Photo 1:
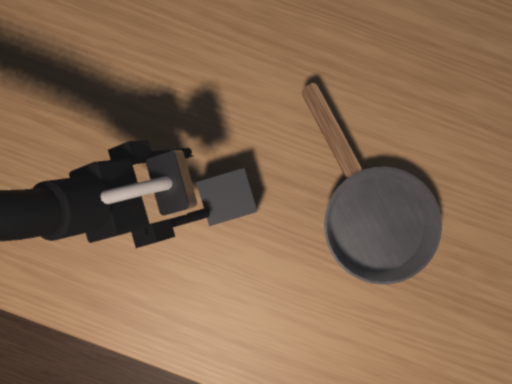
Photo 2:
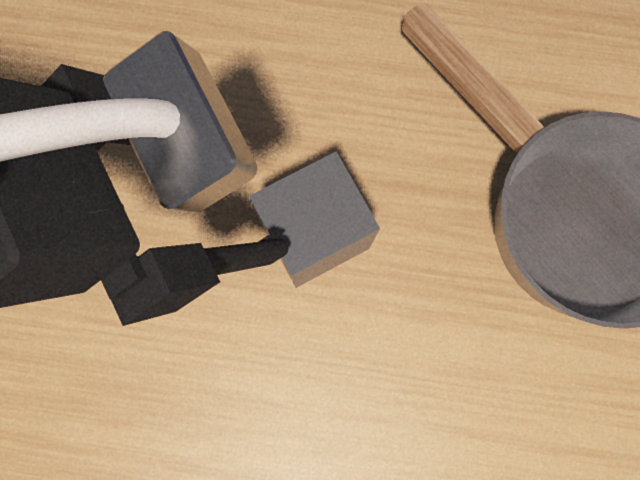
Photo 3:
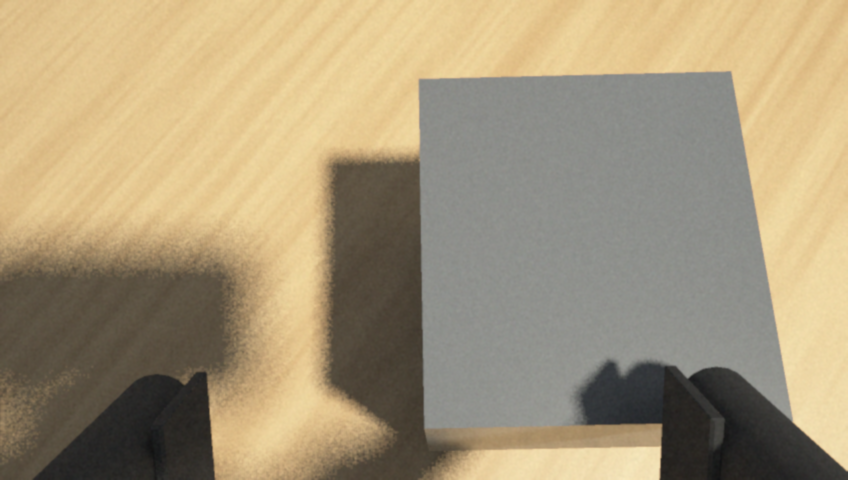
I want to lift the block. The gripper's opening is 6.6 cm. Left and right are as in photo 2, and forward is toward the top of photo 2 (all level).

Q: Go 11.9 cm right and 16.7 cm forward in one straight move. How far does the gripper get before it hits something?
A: All the way
